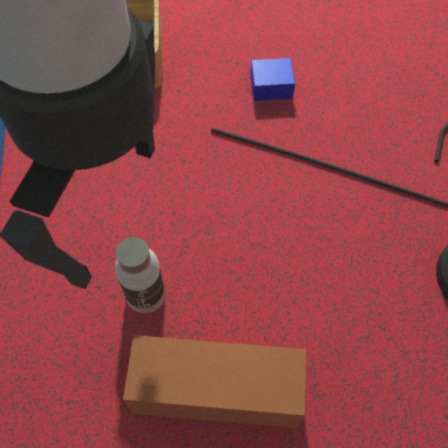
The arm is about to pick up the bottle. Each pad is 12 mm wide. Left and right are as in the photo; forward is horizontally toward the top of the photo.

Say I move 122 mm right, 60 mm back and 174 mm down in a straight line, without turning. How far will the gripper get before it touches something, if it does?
About 145 mm
